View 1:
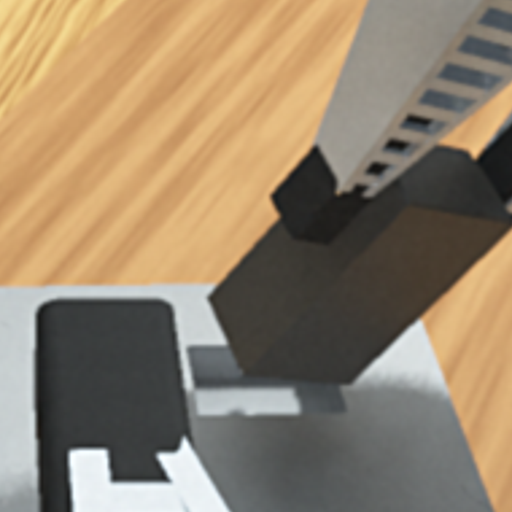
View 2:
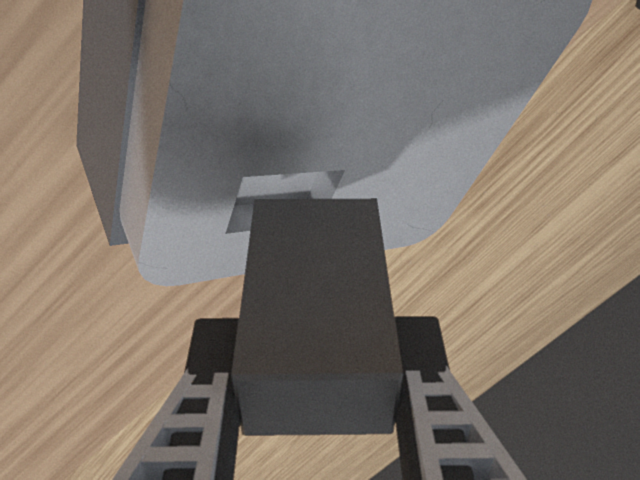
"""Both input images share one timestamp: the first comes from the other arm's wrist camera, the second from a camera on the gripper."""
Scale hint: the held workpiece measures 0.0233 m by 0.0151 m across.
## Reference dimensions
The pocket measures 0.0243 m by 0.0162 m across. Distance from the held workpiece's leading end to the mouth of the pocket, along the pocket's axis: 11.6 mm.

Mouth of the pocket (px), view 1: x=264, y=378
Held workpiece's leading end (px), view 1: x=276, y=344
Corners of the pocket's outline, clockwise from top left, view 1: x=185, y=345, x=326, y=343, x=348, y=412, x=198, y=415
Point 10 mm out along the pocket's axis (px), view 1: x=271, y=333
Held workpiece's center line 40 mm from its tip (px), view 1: x=436, y=179
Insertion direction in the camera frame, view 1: [-0.01, 0.83, 0.56]
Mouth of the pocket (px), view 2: x=285, y=201
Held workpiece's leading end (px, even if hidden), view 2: x=316, y=227
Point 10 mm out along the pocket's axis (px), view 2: x=305, y=235
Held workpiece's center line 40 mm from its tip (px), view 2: x=317, y=402
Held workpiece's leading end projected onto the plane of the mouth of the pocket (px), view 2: x=291, y=187
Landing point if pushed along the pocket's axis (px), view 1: x=268, y=396
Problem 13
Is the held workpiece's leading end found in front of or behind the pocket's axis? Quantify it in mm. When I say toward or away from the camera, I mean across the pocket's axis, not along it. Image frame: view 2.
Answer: In front, 3.1 mm
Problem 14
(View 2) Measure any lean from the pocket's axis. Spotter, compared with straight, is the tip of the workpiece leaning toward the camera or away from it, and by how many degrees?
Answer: Away from the camera, 22°
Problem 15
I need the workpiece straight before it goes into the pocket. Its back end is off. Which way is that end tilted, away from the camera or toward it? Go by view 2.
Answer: Toward the camera.
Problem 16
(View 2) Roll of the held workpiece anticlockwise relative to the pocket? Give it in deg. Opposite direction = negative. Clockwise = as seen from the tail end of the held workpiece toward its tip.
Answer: 18
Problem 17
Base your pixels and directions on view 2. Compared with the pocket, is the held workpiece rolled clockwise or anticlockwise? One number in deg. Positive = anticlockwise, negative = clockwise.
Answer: 18
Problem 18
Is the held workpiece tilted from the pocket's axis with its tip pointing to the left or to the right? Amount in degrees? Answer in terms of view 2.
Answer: Right, 19°
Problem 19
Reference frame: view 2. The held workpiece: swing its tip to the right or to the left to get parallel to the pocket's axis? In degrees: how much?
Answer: Left, 19°
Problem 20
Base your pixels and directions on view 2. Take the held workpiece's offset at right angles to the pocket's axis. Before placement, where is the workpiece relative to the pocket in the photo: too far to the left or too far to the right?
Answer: It's too far to the right.
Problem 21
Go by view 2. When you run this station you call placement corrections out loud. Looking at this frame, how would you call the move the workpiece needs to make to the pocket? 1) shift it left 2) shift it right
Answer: 1
